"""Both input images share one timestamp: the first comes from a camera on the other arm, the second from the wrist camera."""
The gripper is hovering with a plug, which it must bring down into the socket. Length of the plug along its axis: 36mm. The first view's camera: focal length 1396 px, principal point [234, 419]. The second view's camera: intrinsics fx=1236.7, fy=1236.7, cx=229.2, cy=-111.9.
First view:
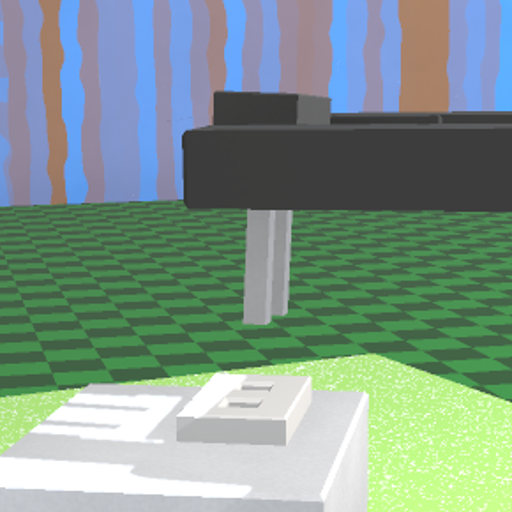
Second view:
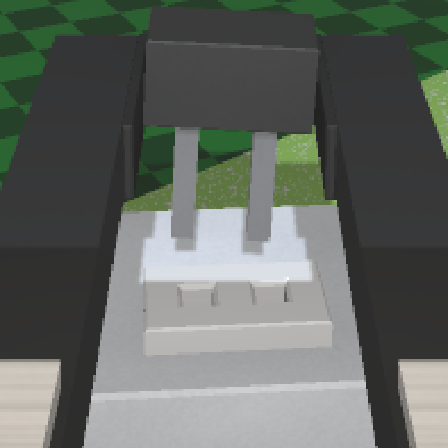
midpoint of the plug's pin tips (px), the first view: [265, 318]
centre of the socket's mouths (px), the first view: [247, 393]
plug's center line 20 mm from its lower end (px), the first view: [271, 194]
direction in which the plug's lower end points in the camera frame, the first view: [-0.04, 0.98, 0.21]
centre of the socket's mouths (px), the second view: [234, 293]
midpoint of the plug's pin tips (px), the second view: [219, 233]
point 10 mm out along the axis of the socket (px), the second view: [234, 239]
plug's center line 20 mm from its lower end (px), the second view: [227, 120]
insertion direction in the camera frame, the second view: [0.00, 0.96, 0.27]
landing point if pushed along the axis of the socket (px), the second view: [220, 307]
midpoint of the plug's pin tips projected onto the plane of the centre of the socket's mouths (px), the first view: [266, 398]
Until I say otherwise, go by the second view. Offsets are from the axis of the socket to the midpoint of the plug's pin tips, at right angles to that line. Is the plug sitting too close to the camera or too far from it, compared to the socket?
Too close
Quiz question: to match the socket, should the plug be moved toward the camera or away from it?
Away from it
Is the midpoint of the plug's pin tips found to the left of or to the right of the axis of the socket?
left
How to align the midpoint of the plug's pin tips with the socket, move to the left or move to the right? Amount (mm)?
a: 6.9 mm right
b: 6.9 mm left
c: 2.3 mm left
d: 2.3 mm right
d
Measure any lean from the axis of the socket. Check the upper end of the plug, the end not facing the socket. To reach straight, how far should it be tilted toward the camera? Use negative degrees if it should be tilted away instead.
-2°
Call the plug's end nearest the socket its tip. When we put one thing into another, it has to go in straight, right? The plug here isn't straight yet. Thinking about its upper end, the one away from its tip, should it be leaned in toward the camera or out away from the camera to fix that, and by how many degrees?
Out away from the camera, 2 degrees.
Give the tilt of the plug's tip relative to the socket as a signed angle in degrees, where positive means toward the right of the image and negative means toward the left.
-3°
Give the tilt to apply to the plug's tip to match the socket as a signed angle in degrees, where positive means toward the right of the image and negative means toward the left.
+3°
